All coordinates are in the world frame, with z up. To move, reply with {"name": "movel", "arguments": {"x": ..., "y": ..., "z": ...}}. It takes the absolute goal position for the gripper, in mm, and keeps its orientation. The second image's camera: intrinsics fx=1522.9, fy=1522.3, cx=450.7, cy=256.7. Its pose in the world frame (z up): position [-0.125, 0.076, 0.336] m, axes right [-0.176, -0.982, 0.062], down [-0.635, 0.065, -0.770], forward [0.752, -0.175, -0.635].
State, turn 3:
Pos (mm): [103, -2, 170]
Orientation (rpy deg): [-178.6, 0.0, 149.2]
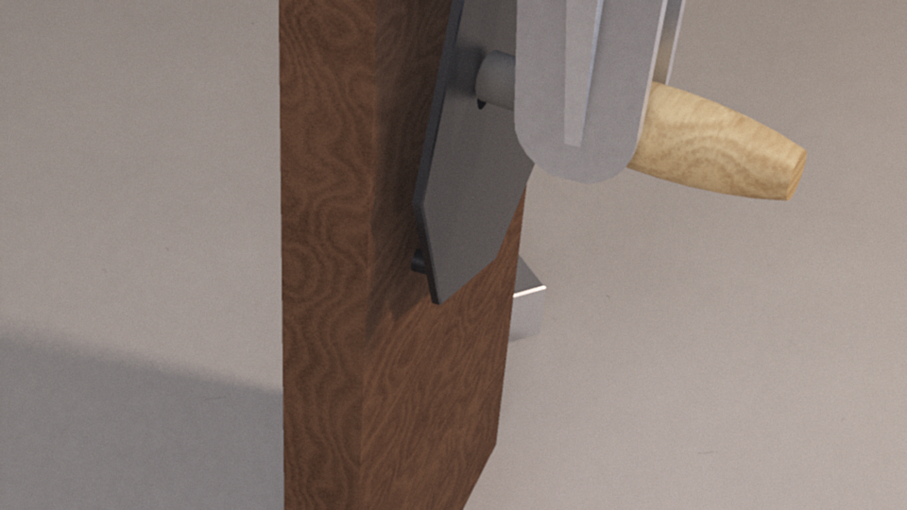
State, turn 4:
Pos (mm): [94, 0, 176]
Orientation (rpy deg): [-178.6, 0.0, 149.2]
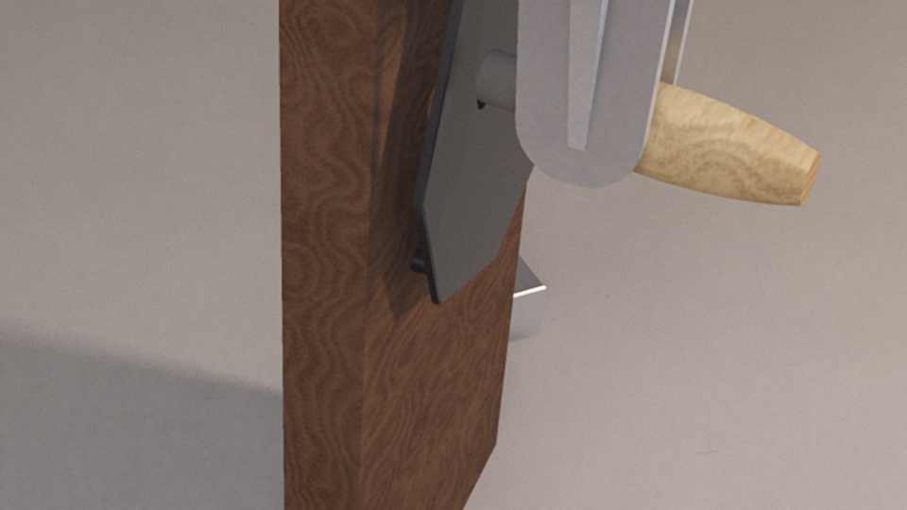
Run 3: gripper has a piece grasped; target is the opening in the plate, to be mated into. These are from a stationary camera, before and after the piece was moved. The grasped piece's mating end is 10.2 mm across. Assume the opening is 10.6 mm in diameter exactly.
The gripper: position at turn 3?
[103, -2, 170]
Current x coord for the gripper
94 mm
